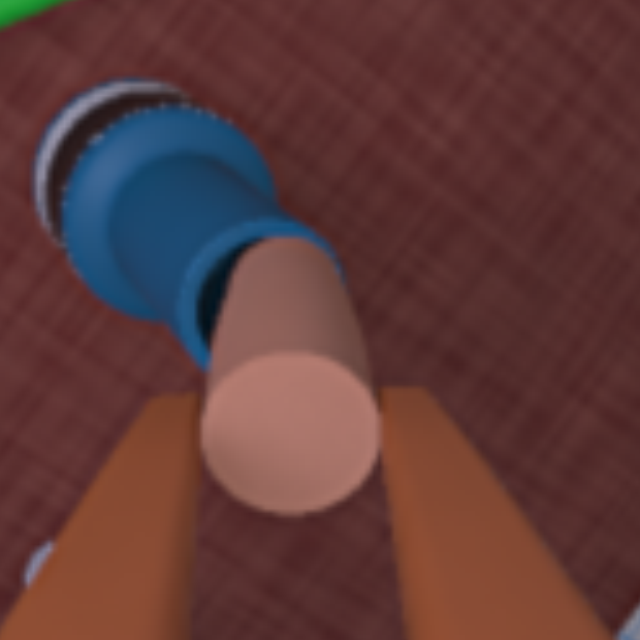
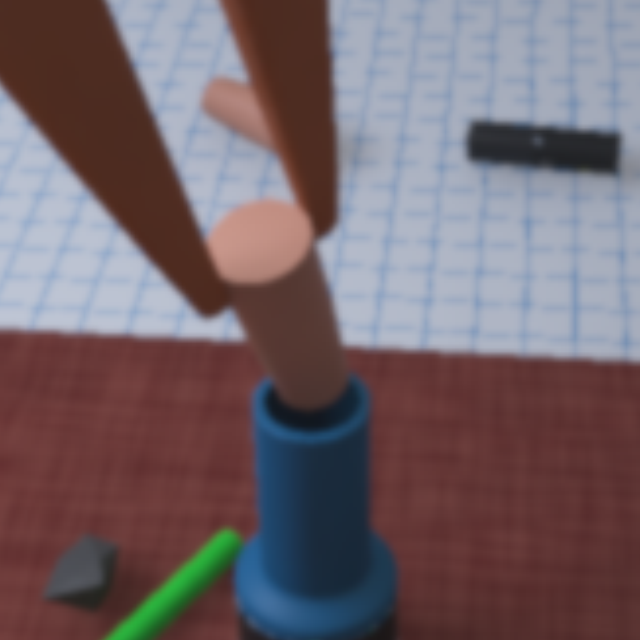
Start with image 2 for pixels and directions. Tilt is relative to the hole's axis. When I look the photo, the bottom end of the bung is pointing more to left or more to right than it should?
right
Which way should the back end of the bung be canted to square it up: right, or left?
It should be canted right.
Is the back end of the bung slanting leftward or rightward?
It slants leftward.
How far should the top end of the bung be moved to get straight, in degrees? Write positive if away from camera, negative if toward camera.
+13°
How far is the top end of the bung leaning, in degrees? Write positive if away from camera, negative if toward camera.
-13°
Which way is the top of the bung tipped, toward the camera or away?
toward
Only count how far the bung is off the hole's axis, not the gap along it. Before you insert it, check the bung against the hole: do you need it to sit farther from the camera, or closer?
Closer
